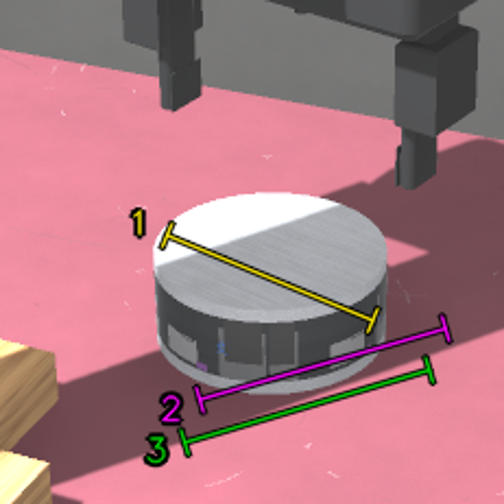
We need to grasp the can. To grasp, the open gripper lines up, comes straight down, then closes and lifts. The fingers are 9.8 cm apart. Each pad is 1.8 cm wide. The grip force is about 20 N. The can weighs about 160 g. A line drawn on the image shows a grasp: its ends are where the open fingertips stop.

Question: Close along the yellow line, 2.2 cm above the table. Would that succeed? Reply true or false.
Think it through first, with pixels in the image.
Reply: Open fingertips: (167, 235) and (372, 320)
Way in: clear.
The fingers overlap it by 1.3 cm from their tips.
Width at the pads: 8.4 cm
Once gripped, the pads press on it head-on.
Weight: about 160 g
Center of mass: (270, 290), 0.1 cm horizontally from the middle of where it's gripped
The pads can hold that.
Answer: true
